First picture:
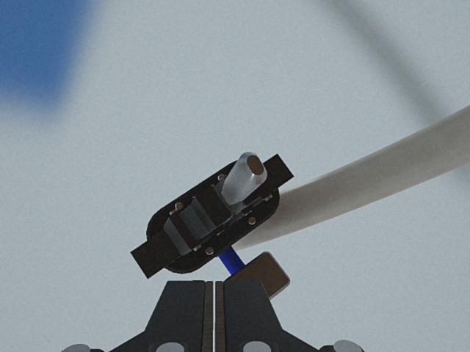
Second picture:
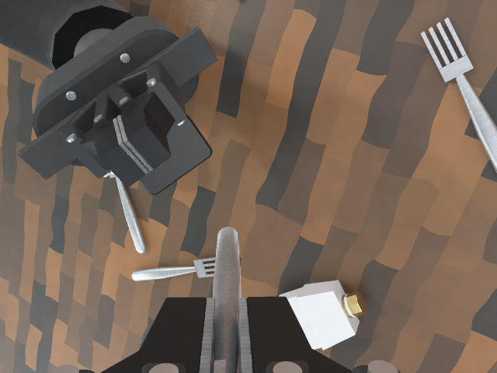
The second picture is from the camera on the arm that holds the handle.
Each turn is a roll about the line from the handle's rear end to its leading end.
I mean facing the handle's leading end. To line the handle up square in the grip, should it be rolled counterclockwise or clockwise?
counterclockwise
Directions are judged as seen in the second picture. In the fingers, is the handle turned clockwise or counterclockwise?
counterclockwise
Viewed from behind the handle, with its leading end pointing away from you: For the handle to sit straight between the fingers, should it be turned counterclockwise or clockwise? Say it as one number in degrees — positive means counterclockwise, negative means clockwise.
-6
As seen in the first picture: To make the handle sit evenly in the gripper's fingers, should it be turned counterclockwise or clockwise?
counterclockwise
